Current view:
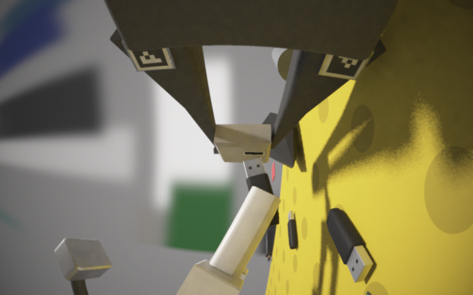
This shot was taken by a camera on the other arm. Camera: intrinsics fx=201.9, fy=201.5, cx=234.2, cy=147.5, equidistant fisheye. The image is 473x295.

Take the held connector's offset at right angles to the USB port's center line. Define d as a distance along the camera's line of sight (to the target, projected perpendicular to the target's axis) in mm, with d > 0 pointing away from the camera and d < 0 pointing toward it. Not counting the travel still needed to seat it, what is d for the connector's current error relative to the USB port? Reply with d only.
-3.9
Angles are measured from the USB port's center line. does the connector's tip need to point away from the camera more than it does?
no
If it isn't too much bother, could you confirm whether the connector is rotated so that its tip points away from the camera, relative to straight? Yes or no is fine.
Yes
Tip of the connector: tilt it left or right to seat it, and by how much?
Right by 16°
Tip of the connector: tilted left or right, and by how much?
Left by 16°
